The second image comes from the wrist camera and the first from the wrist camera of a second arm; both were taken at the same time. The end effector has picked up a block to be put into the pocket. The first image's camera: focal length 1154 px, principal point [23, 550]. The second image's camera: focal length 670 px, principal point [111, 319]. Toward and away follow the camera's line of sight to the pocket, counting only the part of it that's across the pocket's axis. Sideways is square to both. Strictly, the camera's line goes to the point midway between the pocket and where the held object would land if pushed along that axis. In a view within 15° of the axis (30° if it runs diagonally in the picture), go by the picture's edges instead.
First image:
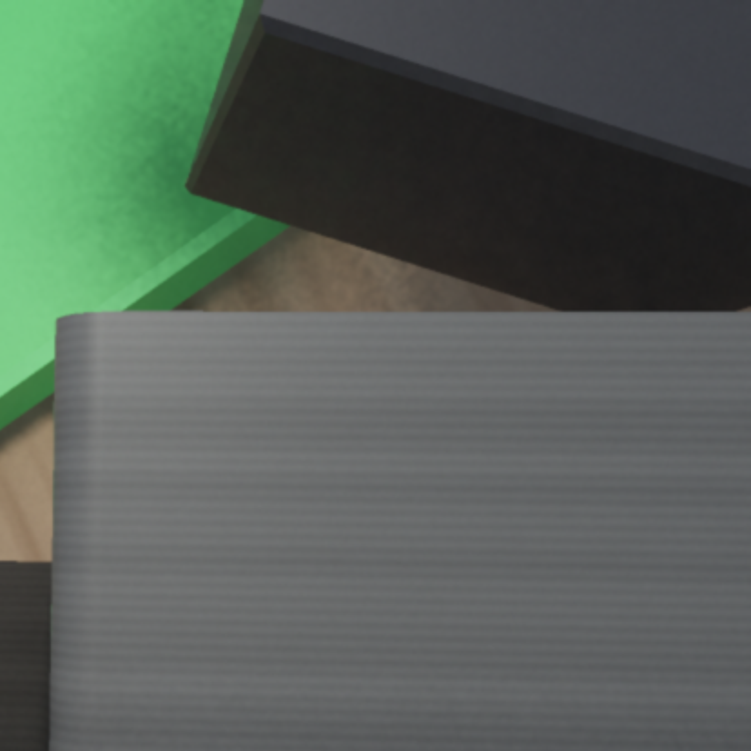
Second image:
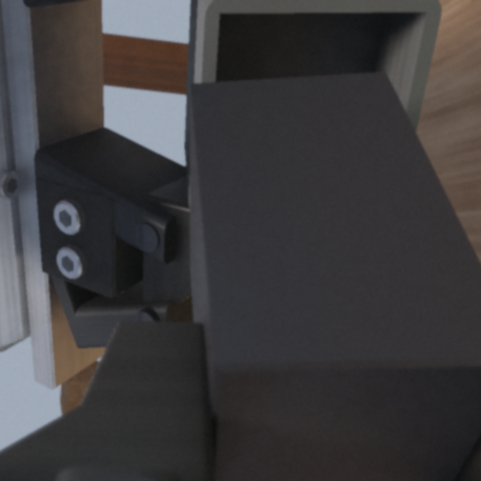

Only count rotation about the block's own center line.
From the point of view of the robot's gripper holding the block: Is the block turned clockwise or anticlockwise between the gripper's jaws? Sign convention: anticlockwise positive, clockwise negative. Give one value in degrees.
+3

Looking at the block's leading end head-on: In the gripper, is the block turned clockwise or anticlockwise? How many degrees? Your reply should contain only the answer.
3 degrees clockwise

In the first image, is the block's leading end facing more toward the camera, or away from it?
toward

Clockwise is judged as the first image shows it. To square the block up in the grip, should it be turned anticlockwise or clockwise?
anticlockwise

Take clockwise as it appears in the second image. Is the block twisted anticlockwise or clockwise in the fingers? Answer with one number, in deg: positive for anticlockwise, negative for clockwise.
+3

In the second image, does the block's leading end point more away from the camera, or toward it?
away
